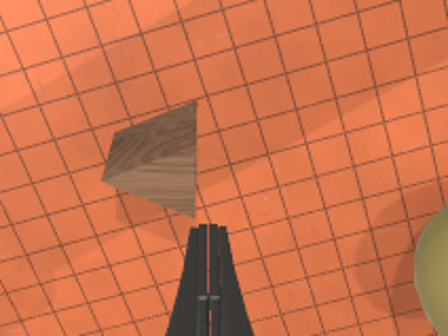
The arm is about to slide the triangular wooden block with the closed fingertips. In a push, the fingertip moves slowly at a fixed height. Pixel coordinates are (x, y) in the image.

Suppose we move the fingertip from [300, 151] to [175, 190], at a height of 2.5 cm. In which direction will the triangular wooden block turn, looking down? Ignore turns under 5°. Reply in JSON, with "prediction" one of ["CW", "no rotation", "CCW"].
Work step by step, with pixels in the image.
In the image, it goes mostly left.
The center of mass is at [166, 155]. Projected to the push's height, it's at [166, 162].
The push's line passes below the center of mass.
Pushing left, below the center of mass, turns it clockwise.
Answer: {"prediction": "CW"}
